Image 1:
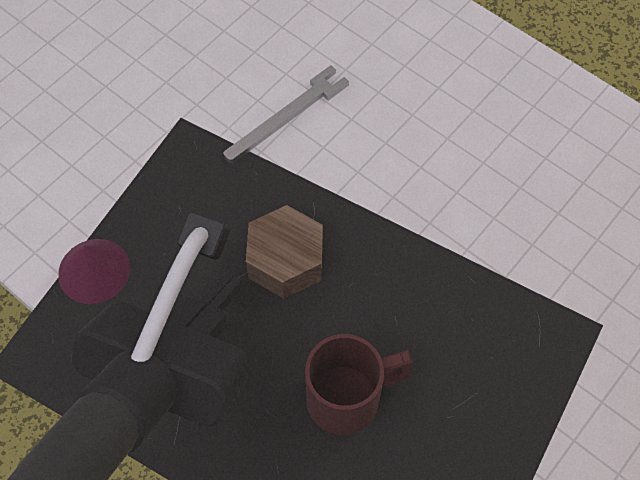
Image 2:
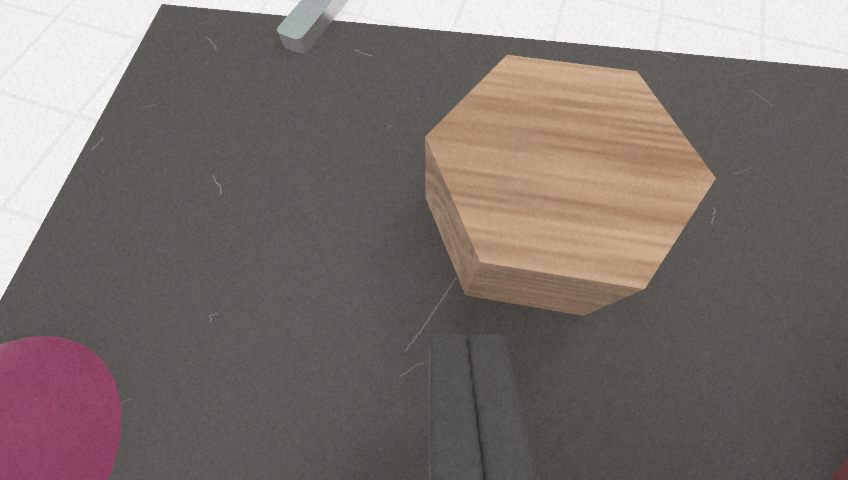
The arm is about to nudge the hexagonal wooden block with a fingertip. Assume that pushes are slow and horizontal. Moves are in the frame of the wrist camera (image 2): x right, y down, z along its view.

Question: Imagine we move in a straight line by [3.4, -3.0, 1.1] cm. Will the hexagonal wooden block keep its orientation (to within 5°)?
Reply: No.

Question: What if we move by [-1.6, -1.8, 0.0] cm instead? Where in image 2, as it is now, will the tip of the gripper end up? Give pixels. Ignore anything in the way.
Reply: [401, 281]

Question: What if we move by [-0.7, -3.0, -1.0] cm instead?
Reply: [437, 231]

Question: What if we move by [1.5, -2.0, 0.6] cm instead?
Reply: [516, 272]

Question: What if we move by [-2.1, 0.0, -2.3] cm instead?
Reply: [371, 388]

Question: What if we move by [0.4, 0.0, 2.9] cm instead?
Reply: [468, 325]

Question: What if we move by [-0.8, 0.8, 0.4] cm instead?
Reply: [433, 377]

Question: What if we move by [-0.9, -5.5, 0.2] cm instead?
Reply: [430, 138]
